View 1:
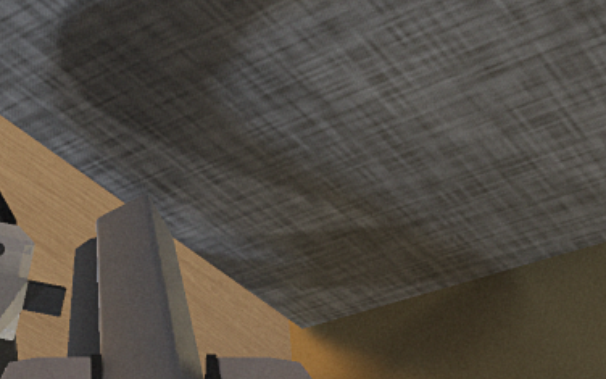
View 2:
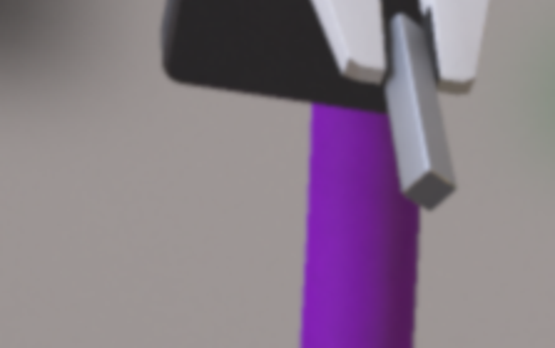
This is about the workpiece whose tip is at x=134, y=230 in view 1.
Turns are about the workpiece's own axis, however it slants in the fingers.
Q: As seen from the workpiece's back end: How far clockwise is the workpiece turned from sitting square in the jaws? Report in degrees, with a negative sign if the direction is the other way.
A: -29
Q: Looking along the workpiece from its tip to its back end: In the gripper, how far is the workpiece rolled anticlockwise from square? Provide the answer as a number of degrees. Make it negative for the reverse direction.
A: -29
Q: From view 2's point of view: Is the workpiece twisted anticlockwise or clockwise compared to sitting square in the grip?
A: clockwise
